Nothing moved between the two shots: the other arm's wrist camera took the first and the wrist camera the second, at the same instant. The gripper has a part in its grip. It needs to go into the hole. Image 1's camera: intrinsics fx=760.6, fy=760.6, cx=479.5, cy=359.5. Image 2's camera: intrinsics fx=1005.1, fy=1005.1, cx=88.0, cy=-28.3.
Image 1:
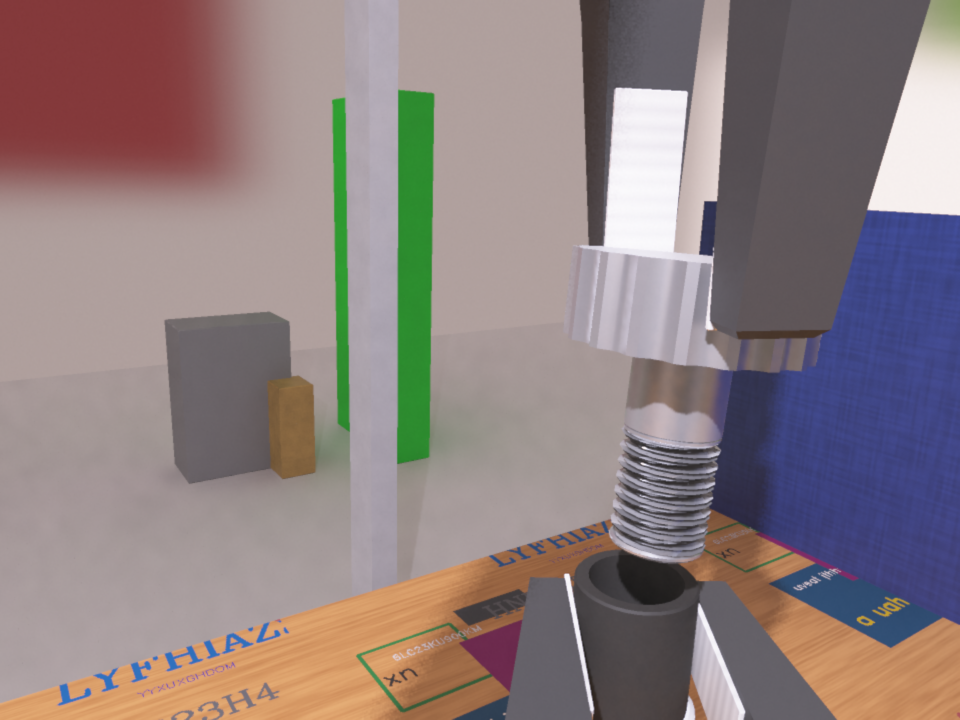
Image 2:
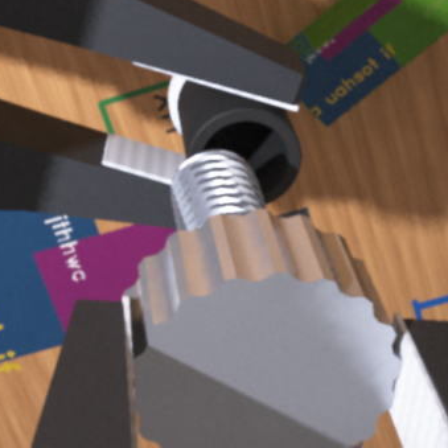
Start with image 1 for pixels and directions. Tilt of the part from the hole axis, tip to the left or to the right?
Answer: left
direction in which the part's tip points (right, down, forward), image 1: [-0.09, 0.98, 0.19]
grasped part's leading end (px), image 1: [655, 543]

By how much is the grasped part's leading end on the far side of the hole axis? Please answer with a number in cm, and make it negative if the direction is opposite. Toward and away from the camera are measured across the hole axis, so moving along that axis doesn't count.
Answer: -0.70

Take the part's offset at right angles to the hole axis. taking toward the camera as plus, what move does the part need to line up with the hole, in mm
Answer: -7.0 mm
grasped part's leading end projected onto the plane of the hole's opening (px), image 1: [650, 601]
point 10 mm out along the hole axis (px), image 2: [252, 187]
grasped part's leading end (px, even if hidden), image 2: [213, 184]
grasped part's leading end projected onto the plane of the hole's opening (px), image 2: [206, 155]
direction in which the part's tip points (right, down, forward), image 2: [-0.04, -0.39, 0.92]
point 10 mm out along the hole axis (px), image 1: [640, 527]
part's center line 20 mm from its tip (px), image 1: [672, 427]

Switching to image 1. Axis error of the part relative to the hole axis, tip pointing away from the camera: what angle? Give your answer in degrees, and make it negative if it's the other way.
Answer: -4.2

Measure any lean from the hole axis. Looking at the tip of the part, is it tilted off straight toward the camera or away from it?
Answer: Toward
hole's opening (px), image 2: [244, 160]
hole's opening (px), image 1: [636, 578]

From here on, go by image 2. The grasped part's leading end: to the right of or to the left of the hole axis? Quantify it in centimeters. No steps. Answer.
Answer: 0.68 cm left

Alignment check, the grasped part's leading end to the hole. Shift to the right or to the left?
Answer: right
